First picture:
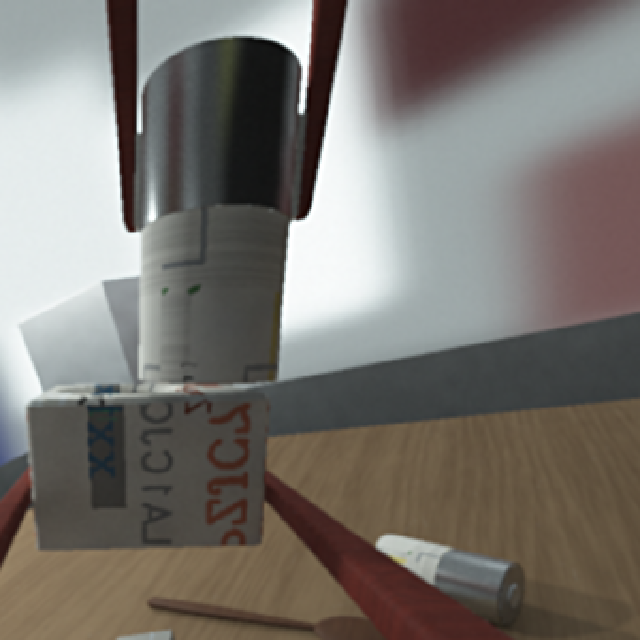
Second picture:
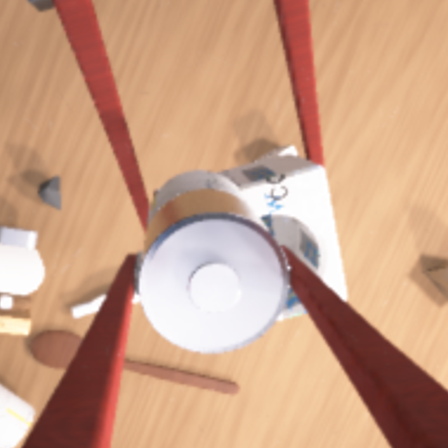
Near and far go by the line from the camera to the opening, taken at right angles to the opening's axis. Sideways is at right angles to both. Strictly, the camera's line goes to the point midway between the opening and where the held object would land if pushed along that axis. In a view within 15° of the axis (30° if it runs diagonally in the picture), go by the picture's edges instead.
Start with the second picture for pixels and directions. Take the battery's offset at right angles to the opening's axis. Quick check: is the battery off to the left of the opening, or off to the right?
It's off to the left.
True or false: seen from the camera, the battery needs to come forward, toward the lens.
False
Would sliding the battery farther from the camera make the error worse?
No
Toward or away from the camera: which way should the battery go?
Away from the camera
